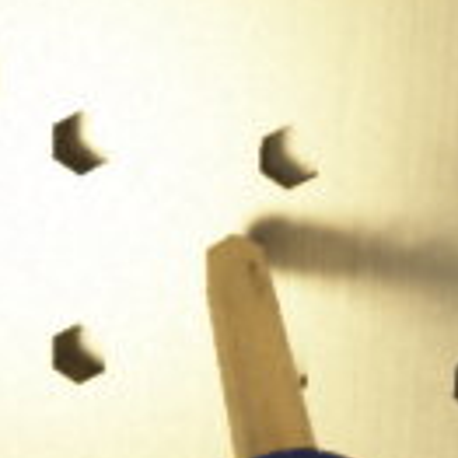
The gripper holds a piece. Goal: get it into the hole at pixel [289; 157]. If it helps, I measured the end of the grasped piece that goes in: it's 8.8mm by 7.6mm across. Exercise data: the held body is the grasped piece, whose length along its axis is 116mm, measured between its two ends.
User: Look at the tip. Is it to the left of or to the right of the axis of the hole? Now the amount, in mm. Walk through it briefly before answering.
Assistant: Tip at (233, 262), hole at (289, 157)
Gap along the axis ≈ 9.6 mm
Pushed straight in, it lands at (243, 249)
Its miss has a component of 46.5 px left
Scale that way ≈ 7.44 px/mm
Offset = 46.5 / 7.44 = 6.2 mm
Final answer: Left, 6.2 mm
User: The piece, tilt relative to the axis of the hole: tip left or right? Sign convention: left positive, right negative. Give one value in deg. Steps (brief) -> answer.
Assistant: Tip at (233, 262)
50 mm back along its center line: (272, 437)
If it were straight, that would be at (164, 347)
The difference has a component of 102.8 px right
At about 9.5 px/mm, that's 102.8 / 9.5 = 10.8 mm
Its rear end leans asin(10.8 / 50) = 12° that way, so its tip points left
Final answer: 12
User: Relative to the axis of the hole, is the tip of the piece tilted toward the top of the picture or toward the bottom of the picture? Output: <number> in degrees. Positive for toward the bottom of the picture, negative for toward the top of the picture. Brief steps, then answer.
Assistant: Tip at (233, 262)
50 mm back along its center line: (272, 437)
If it were straight, that would be at (164, 347)
The difference has a component of 92.0 px toward the bottom of the picture
At about 9.31 px/mm, that's 92.0 / 9.31 = 9.9 mm
Its rear end leans asin(9.9 / 50) = 11° that way, so its tip points toward the top of the picture
Final answer: -11
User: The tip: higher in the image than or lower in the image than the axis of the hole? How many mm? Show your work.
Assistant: Tip at (233, 262), hole at (289, 157)
Gap along the axis ≈ 9.6 mm
Pushed straight in, it lands at (243, 249)
Its miss has a component of 93.2 px toward the bottom of the picture
Scale that way ≈ 7.53 px/mm
Offset = 93.2 / 7.53 = 12.4 mm
Final answer: Lower, 12.4 mm
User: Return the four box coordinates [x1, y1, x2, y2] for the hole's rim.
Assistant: [258, 123, 319, 190]
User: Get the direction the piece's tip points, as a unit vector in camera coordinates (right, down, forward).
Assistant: [-0.13, -0.49, 0.86]
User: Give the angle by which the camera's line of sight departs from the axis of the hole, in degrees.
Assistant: 9 degrees
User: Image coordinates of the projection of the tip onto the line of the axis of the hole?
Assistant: (280, 166)
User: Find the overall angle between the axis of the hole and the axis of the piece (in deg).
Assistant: 17 degrees
